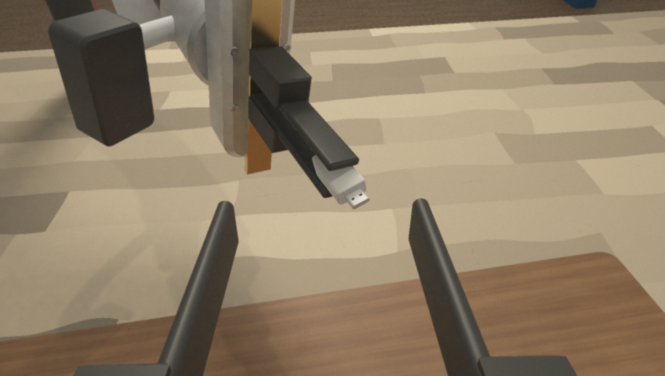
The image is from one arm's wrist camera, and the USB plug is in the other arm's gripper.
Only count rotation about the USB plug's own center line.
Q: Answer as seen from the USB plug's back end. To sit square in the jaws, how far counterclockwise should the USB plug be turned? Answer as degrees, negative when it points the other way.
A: 20
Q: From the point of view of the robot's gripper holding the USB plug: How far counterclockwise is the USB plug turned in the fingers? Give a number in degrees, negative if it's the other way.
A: -20
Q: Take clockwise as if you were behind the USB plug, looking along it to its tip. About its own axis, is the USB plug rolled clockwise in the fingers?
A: yes
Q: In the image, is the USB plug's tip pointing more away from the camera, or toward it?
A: toward
